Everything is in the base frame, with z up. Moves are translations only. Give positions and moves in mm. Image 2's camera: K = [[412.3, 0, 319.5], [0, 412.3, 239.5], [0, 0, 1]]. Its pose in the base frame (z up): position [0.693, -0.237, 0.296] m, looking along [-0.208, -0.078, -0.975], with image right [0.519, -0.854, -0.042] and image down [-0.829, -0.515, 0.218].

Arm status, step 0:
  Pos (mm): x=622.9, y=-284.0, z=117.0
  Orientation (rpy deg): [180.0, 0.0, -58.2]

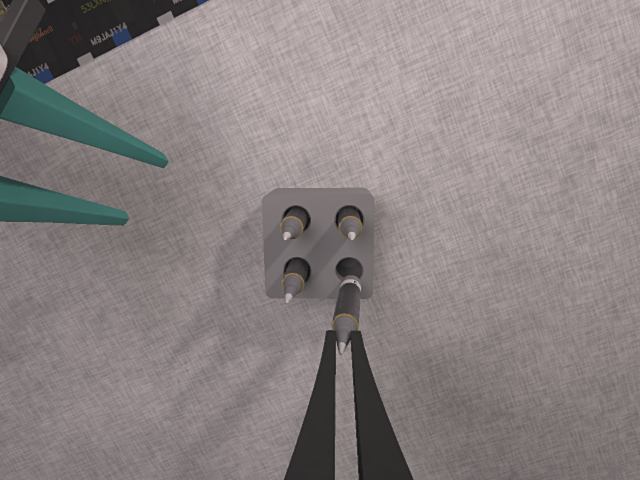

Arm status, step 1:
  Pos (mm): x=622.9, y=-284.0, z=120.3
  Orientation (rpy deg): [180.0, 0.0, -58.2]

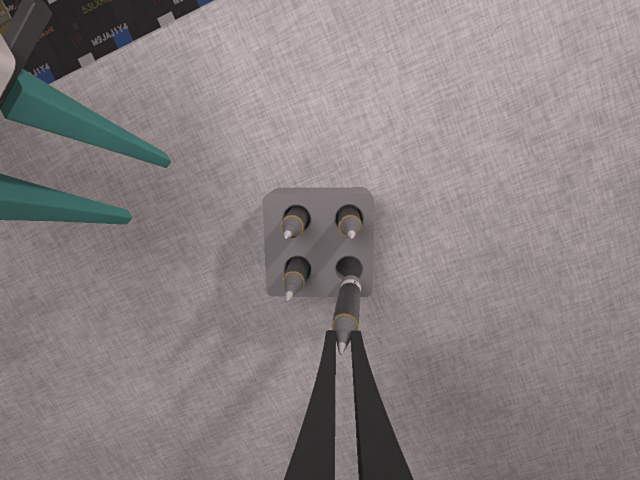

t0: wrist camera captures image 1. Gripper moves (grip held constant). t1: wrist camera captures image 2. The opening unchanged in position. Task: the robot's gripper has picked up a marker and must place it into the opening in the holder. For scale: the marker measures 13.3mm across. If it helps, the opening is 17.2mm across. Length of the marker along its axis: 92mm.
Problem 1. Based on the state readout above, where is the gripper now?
x=622.9, y=-284.0, z=120.3

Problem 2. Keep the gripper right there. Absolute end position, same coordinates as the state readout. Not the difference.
x=622.9, y=-284.0, z=120.3

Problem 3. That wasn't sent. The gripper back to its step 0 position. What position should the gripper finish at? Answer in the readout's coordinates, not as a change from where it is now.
x=622.9, y=-284.0, z=117.0
